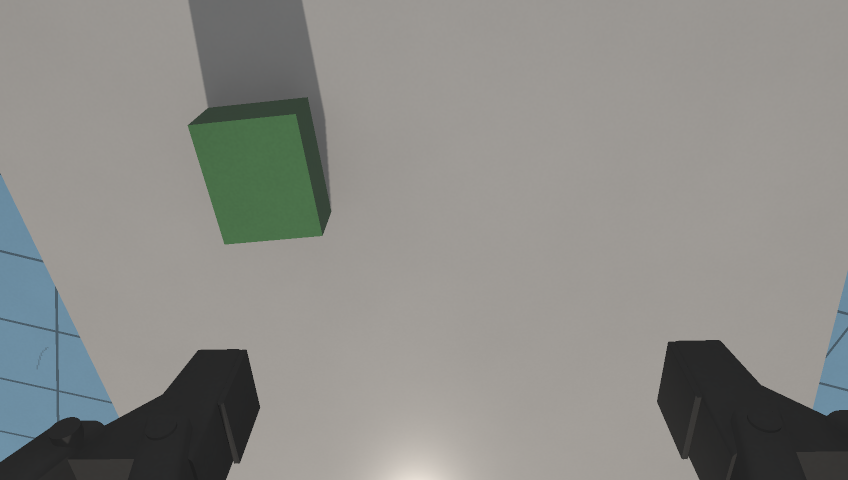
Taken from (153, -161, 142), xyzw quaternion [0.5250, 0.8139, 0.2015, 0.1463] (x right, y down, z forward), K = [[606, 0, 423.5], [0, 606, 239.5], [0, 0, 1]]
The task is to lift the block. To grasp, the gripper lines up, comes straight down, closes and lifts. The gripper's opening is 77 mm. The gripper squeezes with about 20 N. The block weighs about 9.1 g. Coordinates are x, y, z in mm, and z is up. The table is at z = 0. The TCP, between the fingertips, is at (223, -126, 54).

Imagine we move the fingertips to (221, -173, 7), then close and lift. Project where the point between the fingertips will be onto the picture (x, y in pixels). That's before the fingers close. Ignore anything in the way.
(280, 175)

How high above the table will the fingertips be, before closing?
7 mm

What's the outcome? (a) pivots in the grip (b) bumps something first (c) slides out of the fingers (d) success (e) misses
d
